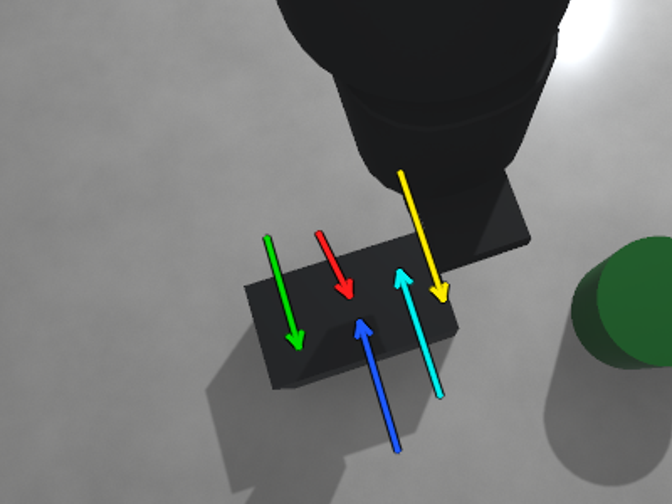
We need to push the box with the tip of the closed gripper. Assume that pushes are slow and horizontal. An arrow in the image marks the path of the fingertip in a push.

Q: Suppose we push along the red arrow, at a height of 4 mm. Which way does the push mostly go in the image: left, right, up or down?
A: down

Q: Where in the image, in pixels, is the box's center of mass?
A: (356, 312)

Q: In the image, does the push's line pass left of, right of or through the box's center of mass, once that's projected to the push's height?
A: Through it

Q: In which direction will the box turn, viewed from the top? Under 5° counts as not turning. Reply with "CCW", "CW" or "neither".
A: neither
